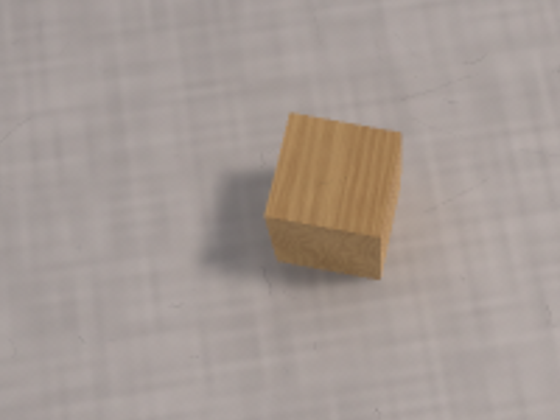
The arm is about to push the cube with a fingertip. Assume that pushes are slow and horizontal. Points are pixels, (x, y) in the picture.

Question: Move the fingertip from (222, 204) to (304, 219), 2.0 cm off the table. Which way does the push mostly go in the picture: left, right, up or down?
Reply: right

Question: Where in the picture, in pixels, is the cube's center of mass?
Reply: (337, 199)

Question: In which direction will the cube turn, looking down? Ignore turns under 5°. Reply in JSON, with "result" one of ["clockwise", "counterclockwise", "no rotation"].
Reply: {"result": "counterclockwise"}
